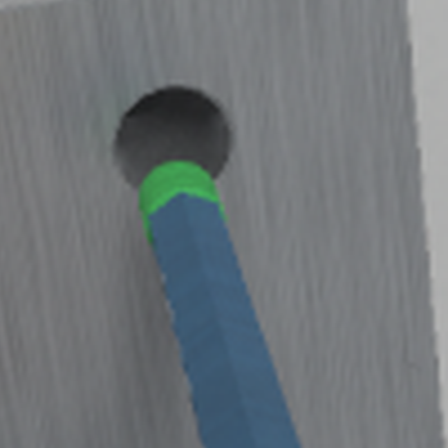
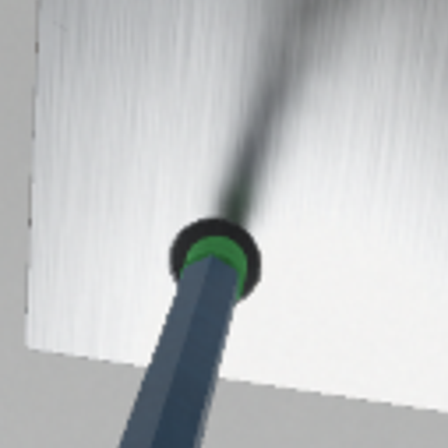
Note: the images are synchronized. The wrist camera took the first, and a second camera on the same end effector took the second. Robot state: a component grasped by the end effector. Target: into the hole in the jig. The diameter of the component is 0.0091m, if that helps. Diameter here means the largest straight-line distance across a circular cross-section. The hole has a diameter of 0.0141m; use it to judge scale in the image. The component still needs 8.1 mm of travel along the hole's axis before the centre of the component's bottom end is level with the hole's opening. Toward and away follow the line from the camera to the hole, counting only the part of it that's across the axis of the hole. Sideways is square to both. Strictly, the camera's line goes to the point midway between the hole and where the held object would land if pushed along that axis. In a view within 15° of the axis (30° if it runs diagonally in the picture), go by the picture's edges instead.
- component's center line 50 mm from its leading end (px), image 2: (176, 397)
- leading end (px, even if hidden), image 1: (176, 195)
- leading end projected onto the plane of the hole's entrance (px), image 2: (225, 244)
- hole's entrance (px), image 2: (215, 263)
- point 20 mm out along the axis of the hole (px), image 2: (191, 311)
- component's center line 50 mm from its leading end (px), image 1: (235, 396)
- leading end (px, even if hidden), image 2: (217, 263)
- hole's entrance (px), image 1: (173, 146)
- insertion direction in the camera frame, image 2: [0.21, -0.32, 0.92]
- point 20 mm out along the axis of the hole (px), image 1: (204, 200)

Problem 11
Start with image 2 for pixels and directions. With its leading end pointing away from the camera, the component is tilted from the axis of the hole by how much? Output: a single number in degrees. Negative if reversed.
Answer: 3

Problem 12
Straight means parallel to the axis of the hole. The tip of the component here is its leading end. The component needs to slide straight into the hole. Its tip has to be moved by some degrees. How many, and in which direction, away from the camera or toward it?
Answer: 3 degrees, toward the camera.
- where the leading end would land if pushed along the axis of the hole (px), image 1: (165, 173)

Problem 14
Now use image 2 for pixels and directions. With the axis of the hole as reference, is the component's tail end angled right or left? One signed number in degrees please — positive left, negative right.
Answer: -3

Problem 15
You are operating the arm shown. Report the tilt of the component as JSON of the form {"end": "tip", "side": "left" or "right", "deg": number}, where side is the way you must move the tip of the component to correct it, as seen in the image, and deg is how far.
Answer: {"end": "tip", "side": "right", "deg": 3}

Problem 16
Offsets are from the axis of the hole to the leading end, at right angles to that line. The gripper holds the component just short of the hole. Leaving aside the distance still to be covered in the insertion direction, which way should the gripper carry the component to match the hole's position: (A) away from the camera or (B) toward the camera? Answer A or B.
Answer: A

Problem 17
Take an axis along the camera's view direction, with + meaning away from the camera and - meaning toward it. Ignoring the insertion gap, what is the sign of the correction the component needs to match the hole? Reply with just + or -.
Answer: +

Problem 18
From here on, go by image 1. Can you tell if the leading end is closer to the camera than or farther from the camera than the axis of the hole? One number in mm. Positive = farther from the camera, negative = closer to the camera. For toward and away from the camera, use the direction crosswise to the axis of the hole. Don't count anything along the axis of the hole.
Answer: 2.6

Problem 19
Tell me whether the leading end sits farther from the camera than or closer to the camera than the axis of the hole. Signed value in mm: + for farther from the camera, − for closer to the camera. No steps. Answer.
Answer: 2.6
